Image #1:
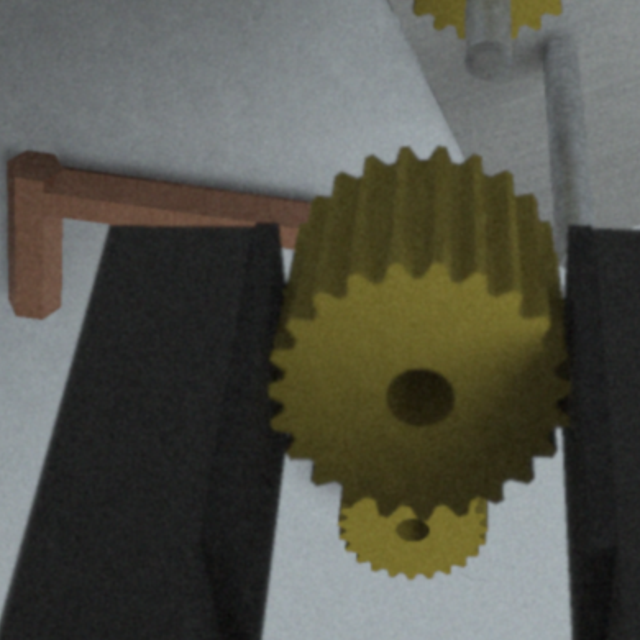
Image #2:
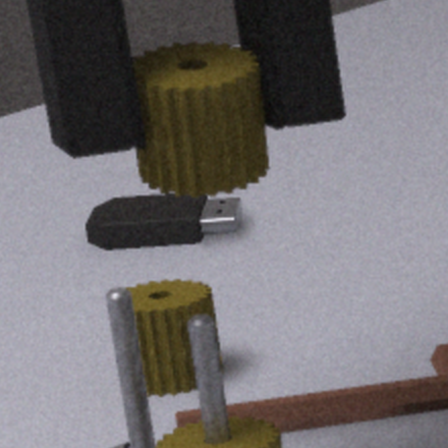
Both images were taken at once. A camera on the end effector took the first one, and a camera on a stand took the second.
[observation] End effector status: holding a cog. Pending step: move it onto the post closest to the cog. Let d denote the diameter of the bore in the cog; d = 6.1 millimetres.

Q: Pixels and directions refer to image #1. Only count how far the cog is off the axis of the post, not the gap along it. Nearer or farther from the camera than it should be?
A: farther
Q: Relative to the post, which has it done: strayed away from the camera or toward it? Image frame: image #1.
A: away
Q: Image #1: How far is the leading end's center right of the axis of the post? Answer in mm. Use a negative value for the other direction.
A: -6.4
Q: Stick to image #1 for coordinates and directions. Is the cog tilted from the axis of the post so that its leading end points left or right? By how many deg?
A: 0 deg
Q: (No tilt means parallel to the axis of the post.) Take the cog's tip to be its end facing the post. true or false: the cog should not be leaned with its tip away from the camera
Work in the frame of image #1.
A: true
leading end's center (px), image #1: (426, 265)
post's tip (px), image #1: (488, 65)
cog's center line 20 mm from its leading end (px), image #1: (421, 373)
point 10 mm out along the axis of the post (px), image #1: (488, 111)
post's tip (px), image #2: (200, 317)
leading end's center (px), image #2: (204, 170)
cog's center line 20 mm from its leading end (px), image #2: (194, 82)
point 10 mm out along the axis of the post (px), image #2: (193, 273)
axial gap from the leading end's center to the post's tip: 30.4 mm
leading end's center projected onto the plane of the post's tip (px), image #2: (223, 304)
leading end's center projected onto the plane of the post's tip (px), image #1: (433, 105)
